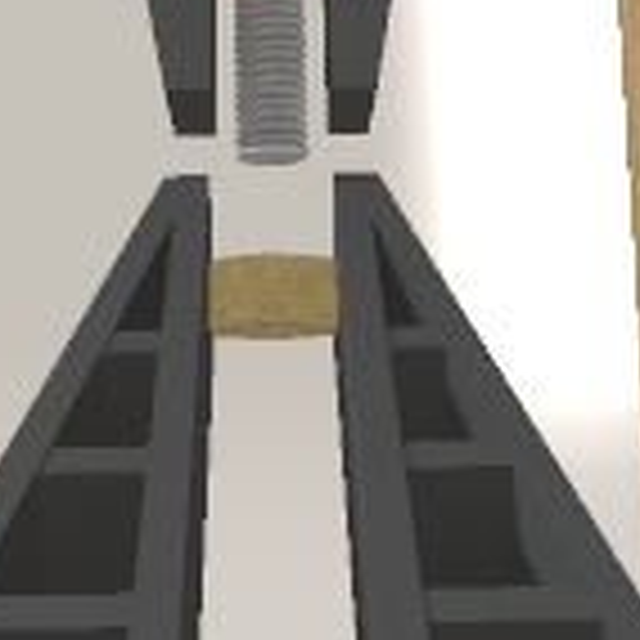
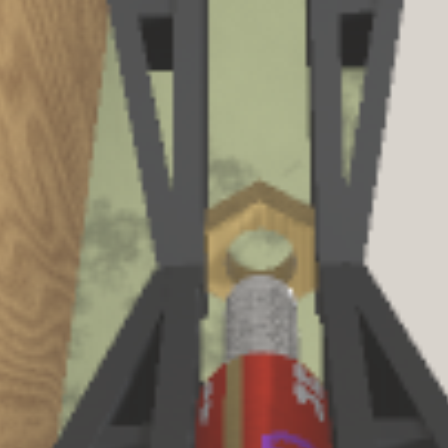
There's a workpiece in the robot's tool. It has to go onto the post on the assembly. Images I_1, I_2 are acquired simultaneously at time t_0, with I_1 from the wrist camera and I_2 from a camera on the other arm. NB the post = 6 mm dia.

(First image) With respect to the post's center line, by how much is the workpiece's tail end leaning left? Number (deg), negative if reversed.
0.1
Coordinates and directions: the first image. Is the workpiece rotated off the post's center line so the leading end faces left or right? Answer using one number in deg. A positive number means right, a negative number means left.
0.1
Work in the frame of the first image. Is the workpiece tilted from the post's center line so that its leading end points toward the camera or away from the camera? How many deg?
0.0 degrees
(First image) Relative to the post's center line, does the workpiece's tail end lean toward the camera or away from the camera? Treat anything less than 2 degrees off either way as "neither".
neither
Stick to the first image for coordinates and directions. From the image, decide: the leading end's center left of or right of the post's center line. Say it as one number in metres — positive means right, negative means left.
-0.0001
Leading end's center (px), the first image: (272, 263)
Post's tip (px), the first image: (272, 158)
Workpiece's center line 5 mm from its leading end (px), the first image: (273, 330)
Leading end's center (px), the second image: (260, 262)
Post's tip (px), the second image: (260, 307)
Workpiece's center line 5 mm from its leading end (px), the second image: (260, 238)
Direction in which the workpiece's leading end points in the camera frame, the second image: [0.02, 0.21, -0.98]
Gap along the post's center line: 0.0083 m
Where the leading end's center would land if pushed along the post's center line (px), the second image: (261, 306)
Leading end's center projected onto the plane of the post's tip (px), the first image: (271, 158)
